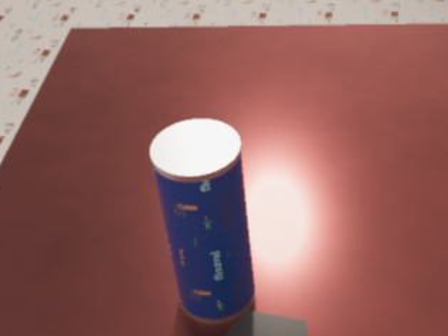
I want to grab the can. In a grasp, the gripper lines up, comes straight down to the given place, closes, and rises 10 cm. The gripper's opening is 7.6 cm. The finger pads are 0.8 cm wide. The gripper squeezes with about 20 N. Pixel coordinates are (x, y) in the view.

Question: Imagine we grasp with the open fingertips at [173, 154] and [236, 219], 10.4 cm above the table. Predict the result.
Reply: It's held firmly, and lifts cleanly.
